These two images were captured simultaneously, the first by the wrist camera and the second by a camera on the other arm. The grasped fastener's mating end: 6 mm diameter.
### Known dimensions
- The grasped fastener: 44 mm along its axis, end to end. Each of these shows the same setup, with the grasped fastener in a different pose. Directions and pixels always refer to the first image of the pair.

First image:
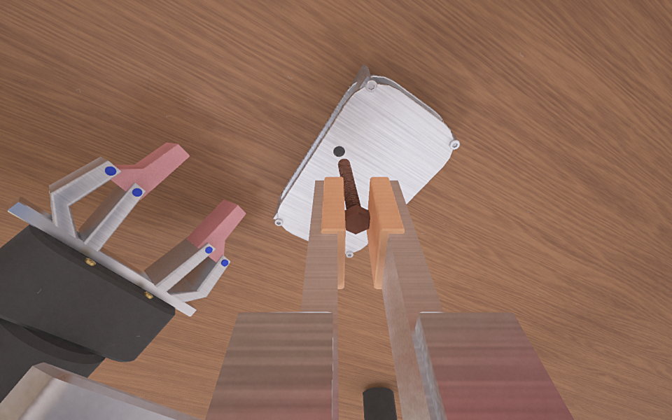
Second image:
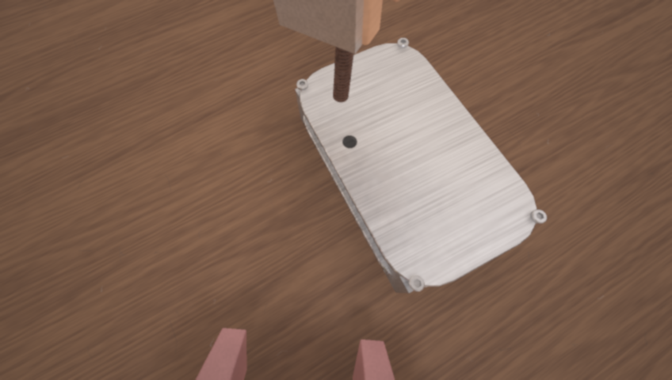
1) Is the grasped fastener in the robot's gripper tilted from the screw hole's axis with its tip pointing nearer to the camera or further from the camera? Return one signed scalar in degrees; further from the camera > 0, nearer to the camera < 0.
0
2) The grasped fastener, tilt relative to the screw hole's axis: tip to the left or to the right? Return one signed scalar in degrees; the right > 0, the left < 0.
-5
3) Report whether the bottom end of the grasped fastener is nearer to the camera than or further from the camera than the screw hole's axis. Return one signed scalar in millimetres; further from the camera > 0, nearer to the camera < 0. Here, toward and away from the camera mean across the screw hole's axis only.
-6
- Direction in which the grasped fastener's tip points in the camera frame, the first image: [-0.09, -0.62, 0.78]
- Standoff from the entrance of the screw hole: 25 mm

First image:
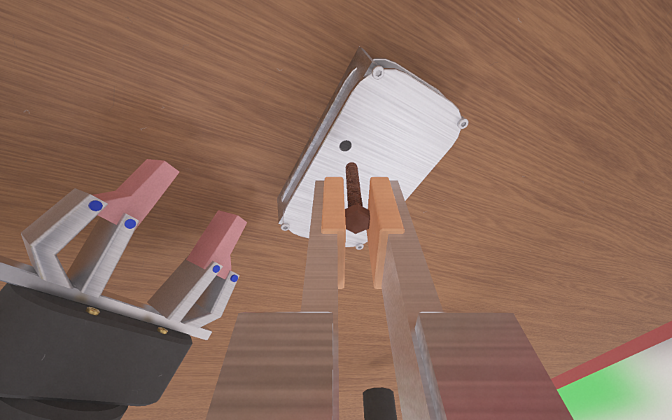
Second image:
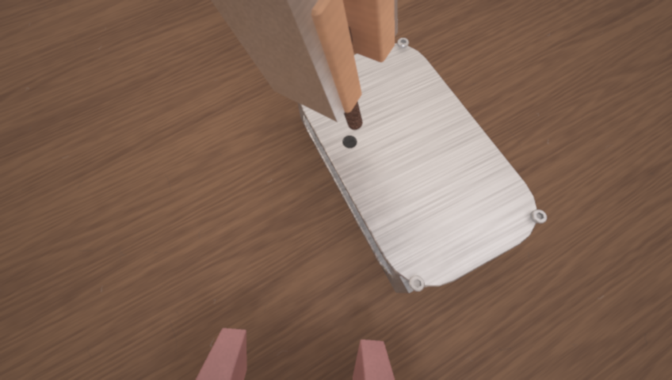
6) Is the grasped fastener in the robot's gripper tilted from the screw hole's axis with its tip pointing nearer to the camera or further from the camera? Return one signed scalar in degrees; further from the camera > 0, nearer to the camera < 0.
11
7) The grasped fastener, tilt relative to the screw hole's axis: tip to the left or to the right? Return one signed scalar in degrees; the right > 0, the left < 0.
7
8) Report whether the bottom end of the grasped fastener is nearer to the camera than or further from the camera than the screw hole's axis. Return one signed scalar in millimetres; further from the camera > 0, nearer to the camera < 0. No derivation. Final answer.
2
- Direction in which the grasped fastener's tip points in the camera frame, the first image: [0.00, -0.58, 0.81]
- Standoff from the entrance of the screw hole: 17 mm

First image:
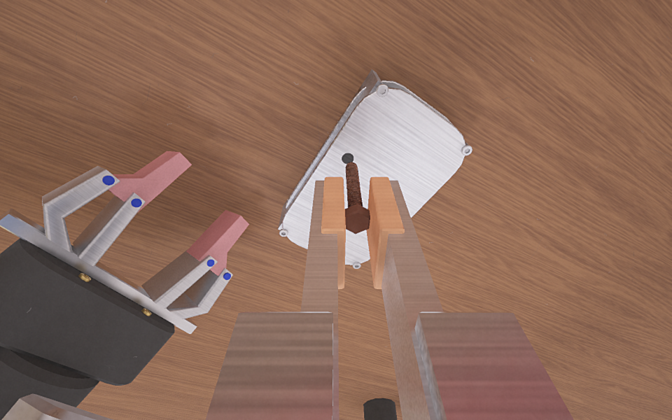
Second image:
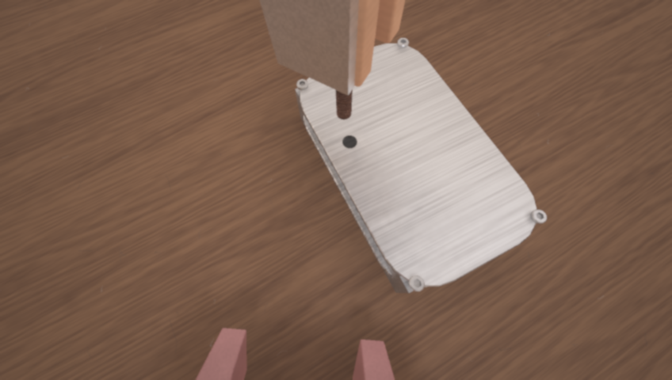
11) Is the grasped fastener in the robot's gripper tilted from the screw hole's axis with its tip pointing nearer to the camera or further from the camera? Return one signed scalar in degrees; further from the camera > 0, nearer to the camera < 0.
1
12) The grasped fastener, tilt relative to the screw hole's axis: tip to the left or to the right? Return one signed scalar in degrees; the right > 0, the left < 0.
1
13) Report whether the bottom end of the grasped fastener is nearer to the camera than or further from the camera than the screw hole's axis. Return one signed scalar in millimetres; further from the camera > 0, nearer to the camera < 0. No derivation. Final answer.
-4
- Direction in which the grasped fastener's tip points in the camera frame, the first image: [0.00, -0.58, 0.81]
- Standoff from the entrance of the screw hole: 17 mm

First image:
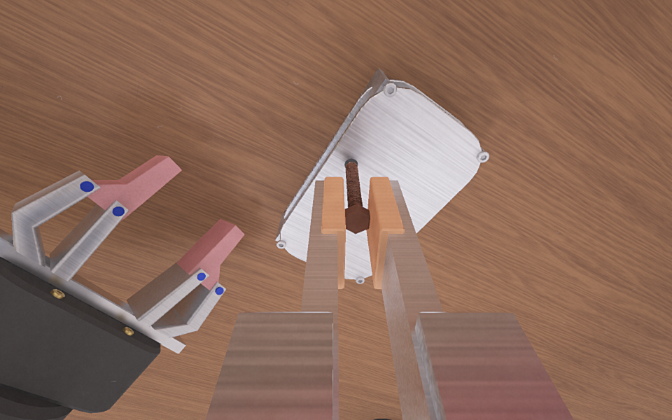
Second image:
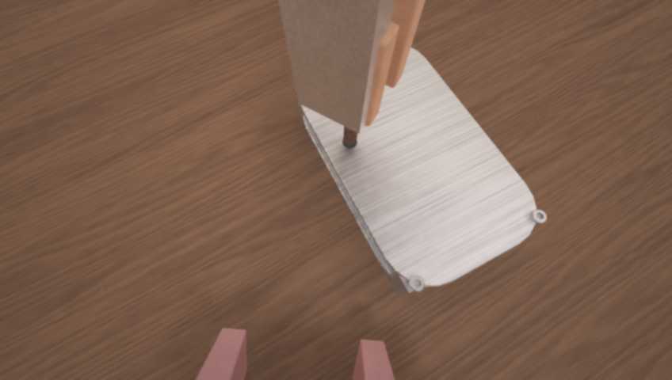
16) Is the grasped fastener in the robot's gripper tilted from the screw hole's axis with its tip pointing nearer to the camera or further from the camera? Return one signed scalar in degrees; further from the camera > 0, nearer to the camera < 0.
0
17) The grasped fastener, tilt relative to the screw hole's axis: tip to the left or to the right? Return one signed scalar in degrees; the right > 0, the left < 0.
0
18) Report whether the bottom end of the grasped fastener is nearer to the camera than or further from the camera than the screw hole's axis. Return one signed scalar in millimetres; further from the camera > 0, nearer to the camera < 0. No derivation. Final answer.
0
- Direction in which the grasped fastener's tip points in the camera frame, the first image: [0.00, -0.58, 0.81]
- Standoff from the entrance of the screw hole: 3 mm

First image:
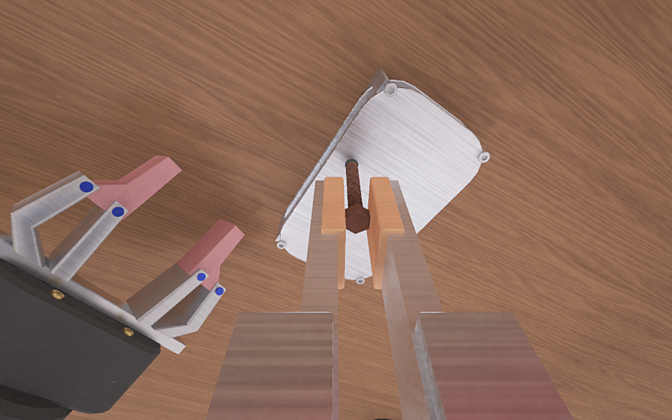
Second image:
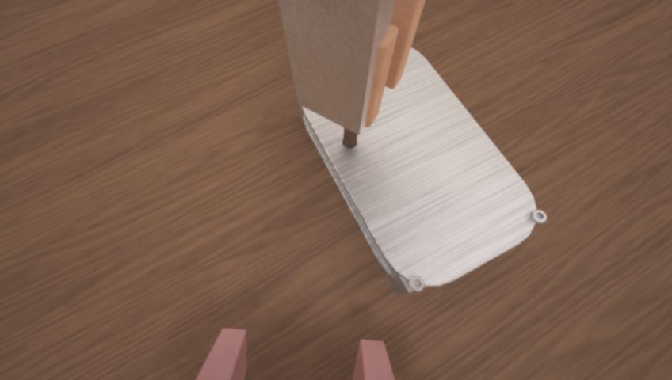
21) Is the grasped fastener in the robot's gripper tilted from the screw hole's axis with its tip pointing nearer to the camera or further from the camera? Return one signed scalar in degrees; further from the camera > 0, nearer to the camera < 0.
0
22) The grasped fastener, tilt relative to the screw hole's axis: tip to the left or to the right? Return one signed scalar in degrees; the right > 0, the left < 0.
0
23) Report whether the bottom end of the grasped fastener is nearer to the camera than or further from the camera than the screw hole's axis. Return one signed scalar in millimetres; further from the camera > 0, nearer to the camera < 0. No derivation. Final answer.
0
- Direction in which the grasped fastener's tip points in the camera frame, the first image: [0.00, -0.58, 0.81]
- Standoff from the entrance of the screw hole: 2 mm

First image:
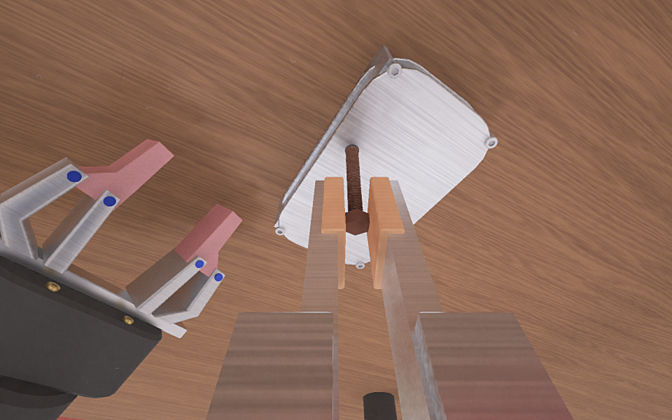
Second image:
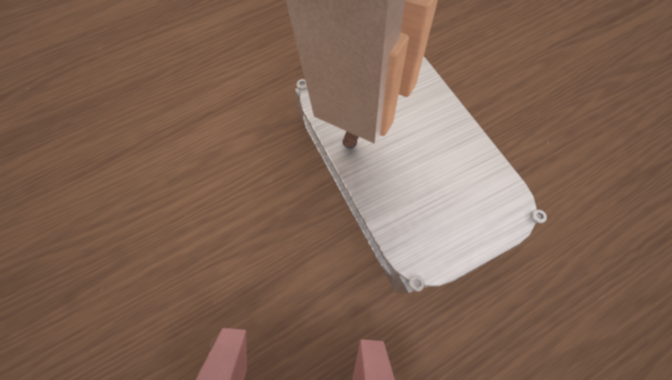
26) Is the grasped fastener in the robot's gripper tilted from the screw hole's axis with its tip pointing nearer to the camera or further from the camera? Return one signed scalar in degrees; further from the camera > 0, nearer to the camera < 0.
-9
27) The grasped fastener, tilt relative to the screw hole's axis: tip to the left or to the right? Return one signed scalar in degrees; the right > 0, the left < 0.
1
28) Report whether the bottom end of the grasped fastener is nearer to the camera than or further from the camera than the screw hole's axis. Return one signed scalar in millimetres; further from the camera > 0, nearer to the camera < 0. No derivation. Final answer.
0
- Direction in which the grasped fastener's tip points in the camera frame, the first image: [0.00, -0.77, 0.64]
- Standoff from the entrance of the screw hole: 1 mm
